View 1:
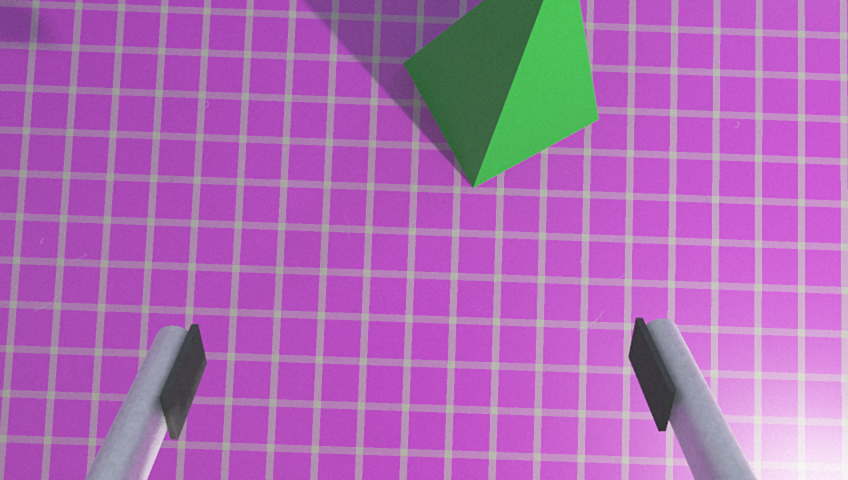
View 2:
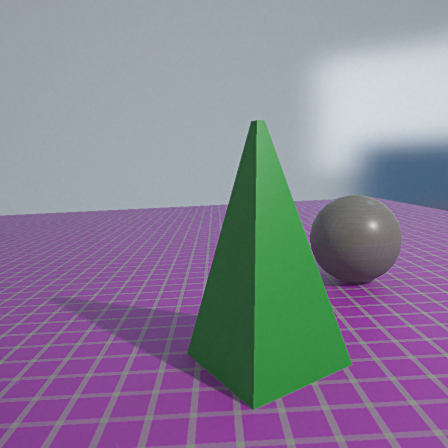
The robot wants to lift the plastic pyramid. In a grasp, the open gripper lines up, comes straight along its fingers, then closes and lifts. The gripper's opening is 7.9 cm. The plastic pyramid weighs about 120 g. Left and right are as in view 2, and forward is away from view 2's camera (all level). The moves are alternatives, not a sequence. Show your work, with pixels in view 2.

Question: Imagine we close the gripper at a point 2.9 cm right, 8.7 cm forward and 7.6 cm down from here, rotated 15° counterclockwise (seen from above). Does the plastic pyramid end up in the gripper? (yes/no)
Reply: Open fingertips: [180, 235] and [337, 219]
Their height above the table: 6.6 cm
Way in: clear.
The fingers overlap it by 2.1 cm from their tips.
Width at the pads: 2.8 cm
Once gripped, the pads press on it about 20° from head-on.
Weight: about 120 g
Center of mass: [263, 298]
The pads can hold that.
Answer: yes

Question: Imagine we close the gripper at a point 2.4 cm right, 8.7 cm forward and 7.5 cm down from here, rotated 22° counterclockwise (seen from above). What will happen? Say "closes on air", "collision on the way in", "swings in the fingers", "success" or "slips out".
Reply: Open fingertips: [171, 235] and [320, 216]
Their height above the table: 6.7 cm
Way in: clear.
The fingers overlap it by 2.1 cm from their tips.
Width at the pads: 2.7 cm
Once gripped, the pads press on it about 15° from head-on.
Weight: about 120 g
Center of mass: [263, 298]
The pads can hold that.
Answer: success

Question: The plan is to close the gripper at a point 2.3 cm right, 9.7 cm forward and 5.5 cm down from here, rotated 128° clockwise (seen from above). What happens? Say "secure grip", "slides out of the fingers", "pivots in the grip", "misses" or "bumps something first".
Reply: Open fingertips: [197, 185] and [282, 176]
Their height above the table: 8.7 cm
Way in: clear.
The fingers overlap it by 0.7 cm from their tips.
They meet a corner or a slope.
That's too steep for friction to hold.
Answer: slides out of the fingers
